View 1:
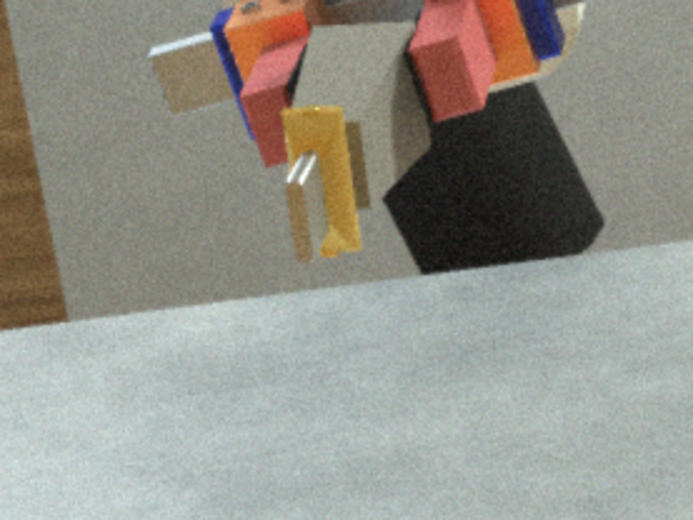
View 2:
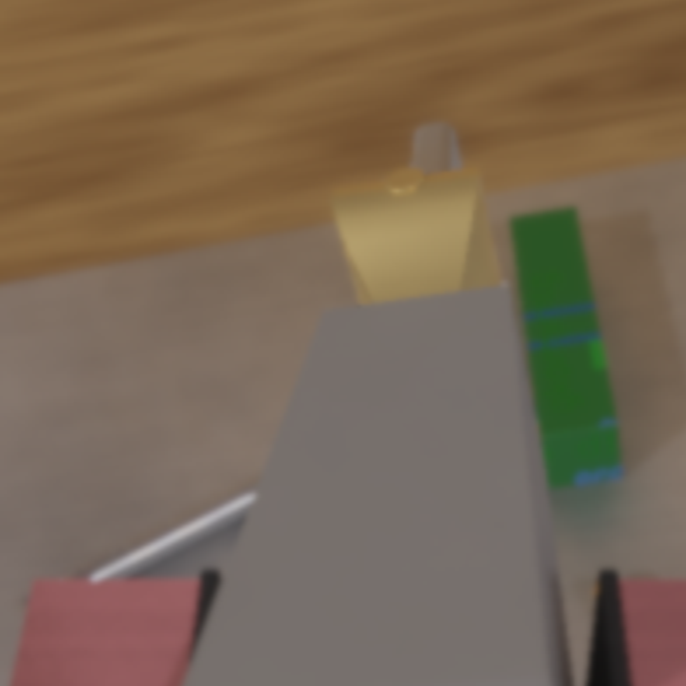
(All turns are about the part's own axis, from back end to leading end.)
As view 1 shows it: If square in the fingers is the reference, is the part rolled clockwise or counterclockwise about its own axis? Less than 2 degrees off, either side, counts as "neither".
clockwise
